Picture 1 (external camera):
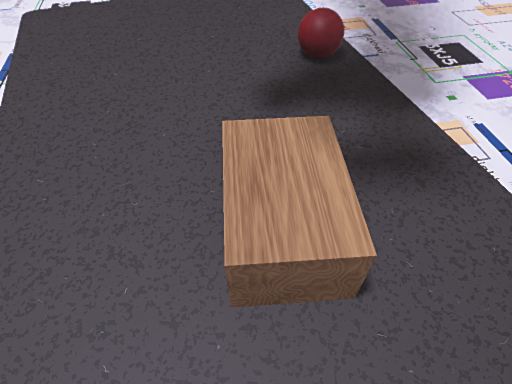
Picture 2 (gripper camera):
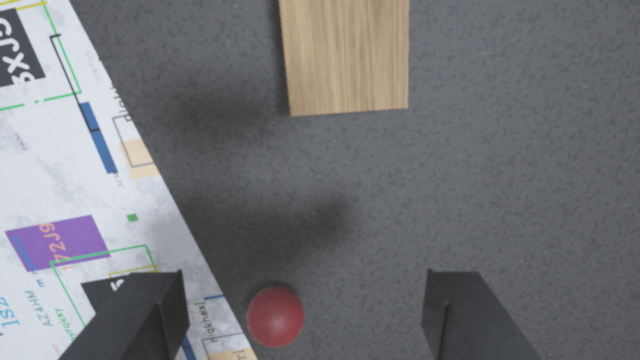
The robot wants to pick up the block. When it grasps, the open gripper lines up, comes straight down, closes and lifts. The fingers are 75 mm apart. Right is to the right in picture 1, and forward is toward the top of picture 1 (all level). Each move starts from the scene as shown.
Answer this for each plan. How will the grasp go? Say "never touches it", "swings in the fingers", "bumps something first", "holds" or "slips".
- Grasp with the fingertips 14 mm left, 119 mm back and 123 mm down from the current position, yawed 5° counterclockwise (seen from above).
holds
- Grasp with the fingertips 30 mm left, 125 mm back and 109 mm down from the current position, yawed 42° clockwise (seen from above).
slips
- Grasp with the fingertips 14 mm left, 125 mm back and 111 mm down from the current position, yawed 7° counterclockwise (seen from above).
holds
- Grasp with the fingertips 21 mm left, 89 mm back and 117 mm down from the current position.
holds
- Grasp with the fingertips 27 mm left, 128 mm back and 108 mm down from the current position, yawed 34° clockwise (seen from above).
slips
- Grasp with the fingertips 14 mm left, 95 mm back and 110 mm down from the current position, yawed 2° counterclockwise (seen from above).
holds
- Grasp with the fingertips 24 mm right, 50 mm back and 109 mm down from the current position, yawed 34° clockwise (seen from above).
slips
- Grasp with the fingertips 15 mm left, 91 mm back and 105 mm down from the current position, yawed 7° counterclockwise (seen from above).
holds
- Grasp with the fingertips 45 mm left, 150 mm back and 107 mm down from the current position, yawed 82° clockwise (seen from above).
bumps something first
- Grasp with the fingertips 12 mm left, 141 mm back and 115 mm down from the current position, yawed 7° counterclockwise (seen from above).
holds
